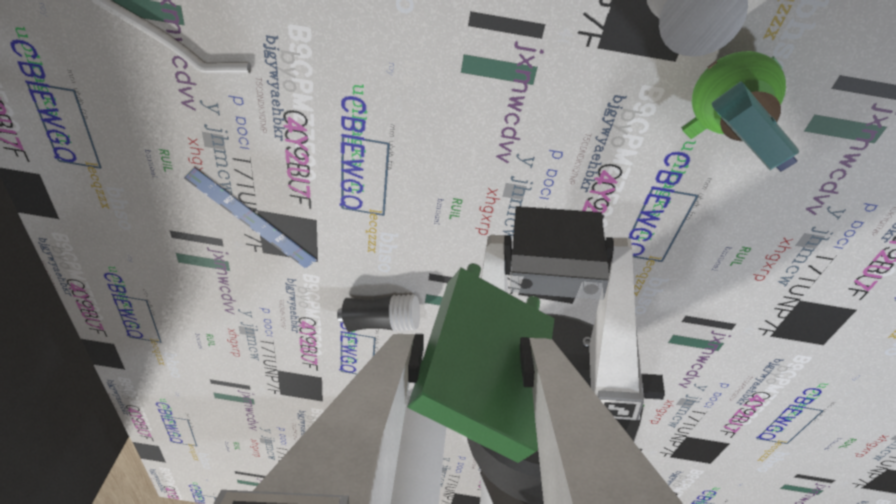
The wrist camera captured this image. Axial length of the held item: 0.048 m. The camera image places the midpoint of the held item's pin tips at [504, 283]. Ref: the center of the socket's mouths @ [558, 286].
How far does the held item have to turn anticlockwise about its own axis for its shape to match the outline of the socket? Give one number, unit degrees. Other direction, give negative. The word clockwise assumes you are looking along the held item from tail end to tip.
28
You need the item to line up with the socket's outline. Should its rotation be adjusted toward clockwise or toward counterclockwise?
It should be adjusted toward counterclockwise.
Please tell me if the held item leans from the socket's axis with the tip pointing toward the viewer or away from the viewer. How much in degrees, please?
1 deg away
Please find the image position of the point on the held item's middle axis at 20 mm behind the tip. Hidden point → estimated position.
[492, 336]
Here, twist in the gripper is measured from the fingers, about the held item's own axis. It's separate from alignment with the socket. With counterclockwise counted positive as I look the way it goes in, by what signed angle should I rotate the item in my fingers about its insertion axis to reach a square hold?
28°
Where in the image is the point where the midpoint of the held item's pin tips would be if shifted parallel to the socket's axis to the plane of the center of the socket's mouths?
[506, 259]
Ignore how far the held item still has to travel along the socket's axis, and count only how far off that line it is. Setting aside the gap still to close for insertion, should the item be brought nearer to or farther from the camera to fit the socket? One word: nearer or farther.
farther
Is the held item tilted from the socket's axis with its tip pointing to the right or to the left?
right
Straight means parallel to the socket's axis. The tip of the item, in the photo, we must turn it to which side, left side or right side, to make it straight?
left
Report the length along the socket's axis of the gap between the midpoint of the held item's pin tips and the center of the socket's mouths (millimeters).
9.8
